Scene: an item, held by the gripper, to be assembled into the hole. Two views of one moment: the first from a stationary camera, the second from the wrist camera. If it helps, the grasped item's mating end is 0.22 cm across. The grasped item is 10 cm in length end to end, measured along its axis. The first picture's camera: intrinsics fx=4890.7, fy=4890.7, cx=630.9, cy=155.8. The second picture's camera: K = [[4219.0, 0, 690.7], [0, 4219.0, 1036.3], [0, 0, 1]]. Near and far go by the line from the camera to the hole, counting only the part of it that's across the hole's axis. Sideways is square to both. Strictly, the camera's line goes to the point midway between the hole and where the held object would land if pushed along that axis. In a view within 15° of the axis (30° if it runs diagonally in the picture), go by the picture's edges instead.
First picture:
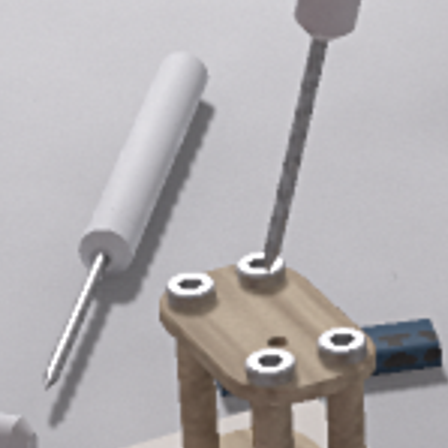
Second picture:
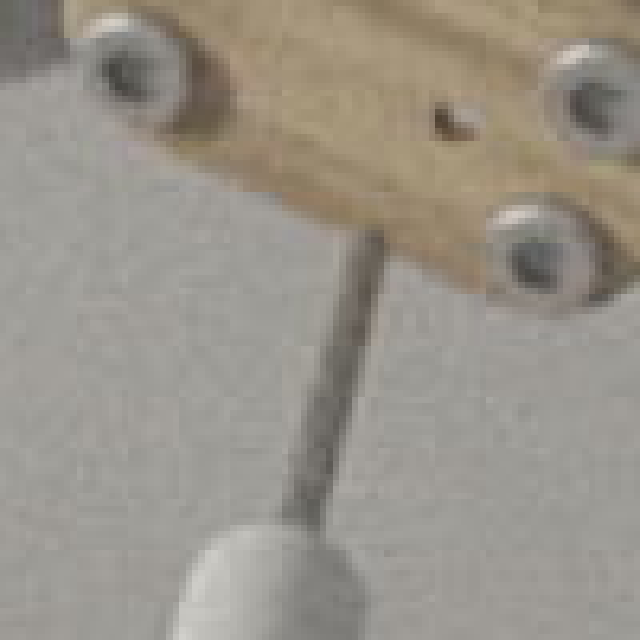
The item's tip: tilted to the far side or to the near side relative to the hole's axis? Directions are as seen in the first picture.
Far side
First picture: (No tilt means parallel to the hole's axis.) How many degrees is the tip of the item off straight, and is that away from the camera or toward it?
5.5°, away from the camera
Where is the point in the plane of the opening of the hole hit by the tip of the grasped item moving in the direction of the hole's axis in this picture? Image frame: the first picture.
(270, 340)
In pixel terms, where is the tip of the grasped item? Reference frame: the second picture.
(375, 223)
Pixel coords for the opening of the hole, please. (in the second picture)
(457, 126)
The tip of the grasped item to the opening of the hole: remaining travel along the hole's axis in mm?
10.2 mm
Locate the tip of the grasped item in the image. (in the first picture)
(267, 272)
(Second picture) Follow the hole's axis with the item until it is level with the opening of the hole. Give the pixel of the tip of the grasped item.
(438, 128)
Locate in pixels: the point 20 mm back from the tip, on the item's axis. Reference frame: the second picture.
(330, 402)
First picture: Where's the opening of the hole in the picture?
(277, 342)
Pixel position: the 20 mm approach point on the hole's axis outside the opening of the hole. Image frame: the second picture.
(329, 320)
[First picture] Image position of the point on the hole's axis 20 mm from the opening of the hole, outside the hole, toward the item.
(270, 208)
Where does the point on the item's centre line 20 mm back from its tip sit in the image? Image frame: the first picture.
(296, 145)
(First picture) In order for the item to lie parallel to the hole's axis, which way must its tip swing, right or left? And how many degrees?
13.3° right
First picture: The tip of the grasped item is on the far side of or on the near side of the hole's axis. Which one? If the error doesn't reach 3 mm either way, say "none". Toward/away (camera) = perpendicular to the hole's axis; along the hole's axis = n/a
none
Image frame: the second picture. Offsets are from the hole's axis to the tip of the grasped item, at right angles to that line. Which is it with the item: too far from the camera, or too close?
Too far from the camera, 0.7 mm.
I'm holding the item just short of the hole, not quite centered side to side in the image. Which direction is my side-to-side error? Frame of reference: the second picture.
Leftward.
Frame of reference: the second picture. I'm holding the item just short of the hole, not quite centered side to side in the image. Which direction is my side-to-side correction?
Rightward.
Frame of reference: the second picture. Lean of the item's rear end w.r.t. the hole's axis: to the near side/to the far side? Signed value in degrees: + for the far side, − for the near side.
-11.9
